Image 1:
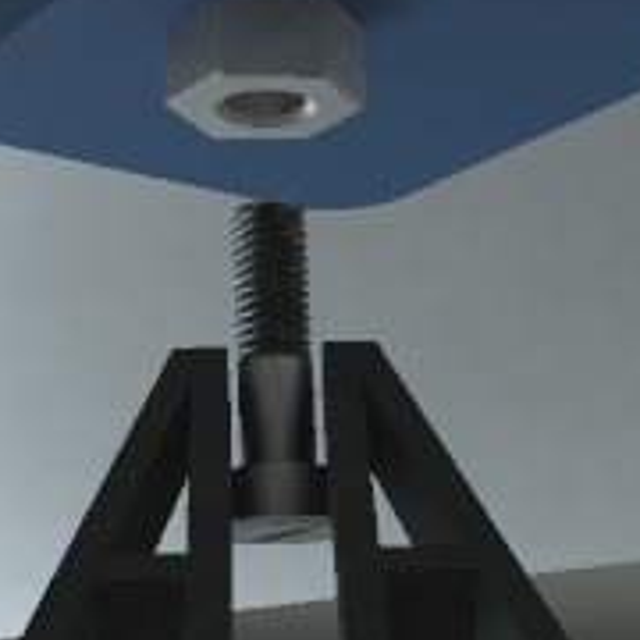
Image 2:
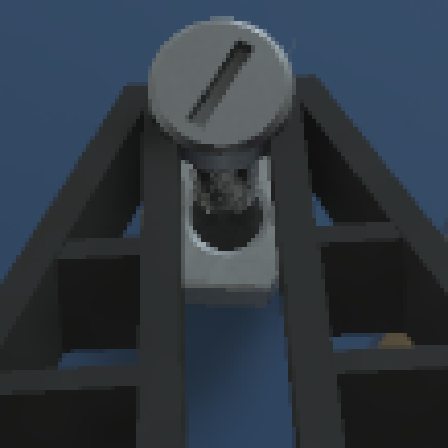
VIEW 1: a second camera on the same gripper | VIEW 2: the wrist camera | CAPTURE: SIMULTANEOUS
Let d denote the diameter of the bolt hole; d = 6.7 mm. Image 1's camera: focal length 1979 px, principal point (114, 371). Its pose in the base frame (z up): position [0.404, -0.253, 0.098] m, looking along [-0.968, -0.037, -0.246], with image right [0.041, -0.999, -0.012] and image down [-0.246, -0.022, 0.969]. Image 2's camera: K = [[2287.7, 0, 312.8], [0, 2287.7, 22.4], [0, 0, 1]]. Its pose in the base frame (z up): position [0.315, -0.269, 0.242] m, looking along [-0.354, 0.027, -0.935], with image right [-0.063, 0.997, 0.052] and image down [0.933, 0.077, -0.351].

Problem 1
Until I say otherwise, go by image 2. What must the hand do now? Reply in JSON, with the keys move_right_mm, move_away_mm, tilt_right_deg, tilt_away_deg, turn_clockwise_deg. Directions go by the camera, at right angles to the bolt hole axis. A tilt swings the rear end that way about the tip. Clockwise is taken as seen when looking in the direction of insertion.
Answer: {"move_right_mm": 0.2, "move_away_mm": -0.2, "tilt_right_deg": 2, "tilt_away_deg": -1, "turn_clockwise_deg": 0}
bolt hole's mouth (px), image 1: (265, 109)
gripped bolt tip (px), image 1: (268, 210)
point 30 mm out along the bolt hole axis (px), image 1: (267, 479)
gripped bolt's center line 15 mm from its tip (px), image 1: (276, 396)
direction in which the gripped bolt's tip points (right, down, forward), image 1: [-0.02, -0.97, 0.23]
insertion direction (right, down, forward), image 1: [0.01, -0.97, 0.25]
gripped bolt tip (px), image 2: (226, 184)
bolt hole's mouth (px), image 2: (227, 213)
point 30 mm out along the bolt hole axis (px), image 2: (233, 110)
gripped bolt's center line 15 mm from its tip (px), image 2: (223, 128)
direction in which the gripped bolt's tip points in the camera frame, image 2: [-0.02, 0.37, 0.93]
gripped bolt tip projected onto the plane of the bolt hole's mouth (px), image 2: (224, 210)
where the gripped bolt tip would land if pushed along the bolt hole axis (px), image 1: (267, 110)
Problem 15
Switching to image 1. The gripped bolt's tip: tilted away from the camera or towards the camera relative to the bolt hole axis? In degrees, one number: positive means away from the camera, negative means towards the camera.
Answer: -1
